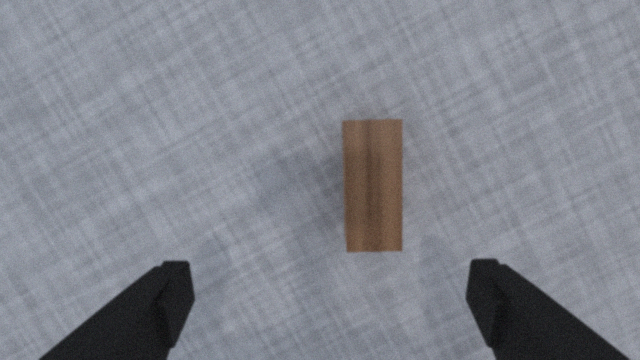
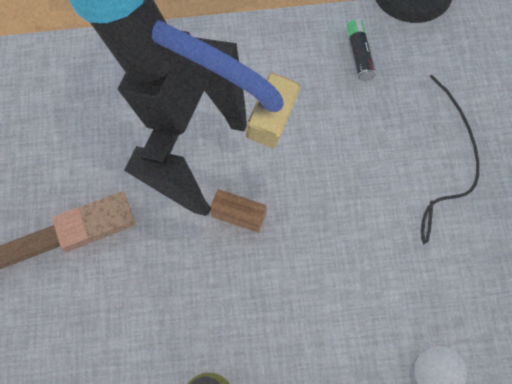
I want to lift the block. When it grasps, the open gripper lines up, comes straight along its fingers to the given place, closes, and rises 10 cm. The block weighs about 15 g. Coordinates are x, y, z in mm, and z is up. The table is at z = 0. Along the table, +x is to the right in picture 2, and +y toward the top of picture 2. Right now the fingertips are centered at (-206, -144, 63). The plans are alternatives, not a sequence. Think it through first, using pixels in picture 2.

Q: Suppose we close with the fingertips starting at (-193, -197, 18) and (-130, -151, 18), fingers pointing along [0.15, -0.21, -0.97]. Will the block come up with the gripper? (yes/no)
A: Open fingertips: (238, 240) and (305, 193)
Their height above the table: 18 mm
Way in: clear.
The fingers overlap it by 8 mm from their tips.
They meet a corner or a slope.
That's too steep for friction to hold.
Answer: no

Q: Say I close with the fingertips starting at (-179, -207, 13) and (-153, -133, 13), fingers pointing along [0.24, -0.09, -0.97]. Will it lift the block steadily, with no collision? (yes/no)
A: Open fingertips: (252, 251) and (279, 178)
Their height above the table: 13 mm
Way in: clear.
The fingers overlap it by 13 mm from their tips.
Width at the pads: 20 mm
Once gripped, the pads press on it head-on.
Weight: about 15 g
Center of mass: (238, 211)
The pads can hold that.
Answer: yes

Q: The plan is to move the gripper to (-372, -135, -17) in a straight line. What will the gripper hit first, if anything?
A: Path of the gripper's tip: (221, 167) to (63, 192)
Height above the table: 63 mm to -17 mm
After 114 mm, a finger hits the paintbrush at (94, 219).
Answer: The paintbrush

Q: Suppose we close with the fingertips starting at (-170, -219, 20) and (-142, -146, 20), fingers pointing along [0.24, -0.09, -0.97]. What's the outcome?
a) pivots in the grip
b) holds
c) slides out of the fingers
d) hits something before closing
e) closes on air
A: Open fingertips: (262, 262) and (292, 188)
Their height above the table: 20 mm
Way in: clear.
Between the pads: nothing. They close 8 mm to the side of it.
Answer: e

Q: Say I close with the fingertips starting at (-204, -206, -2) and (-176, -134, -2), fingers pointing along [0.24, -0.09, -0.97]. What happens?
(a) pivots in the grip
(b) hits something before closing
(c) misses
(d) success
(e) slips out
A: Open fingertips: (226, 256) and (256, 185)
Their height above the table: -2 mm
Way in: a finger hits the table at (219, 254).
Answer: b
